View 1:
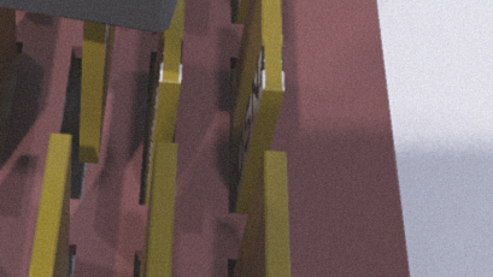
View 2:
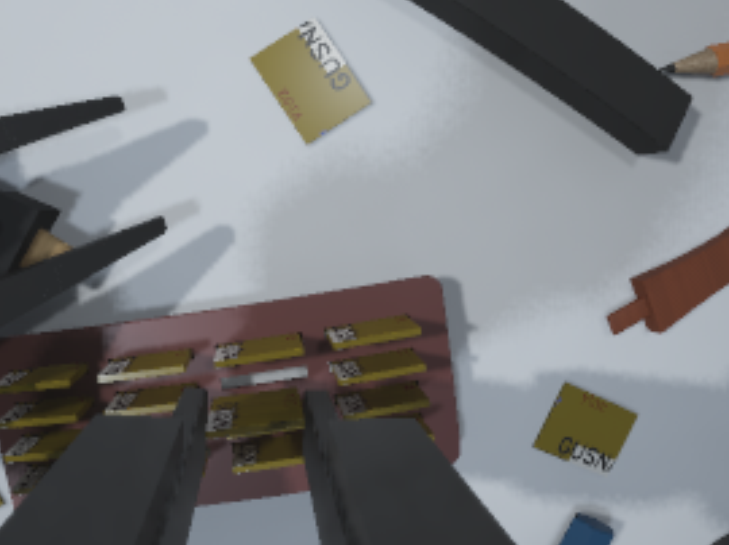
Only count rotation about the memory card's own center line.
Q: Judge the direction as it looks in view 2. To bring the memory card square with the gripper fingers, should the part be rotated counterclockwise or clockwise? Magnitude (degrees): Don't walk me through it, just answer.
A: Clockwise, 9°

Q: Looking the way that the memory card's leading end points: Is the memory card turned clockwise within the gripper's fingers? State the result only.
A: No

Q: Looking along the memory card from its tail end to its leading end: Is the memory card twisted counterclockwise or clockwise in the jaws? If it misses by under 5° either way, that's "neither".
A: Counterclockwise

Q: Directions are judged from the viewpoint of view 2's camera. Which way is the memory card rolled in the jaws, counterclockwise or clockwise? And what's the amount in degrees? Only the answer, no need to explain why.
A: Counterclockwise, 9°
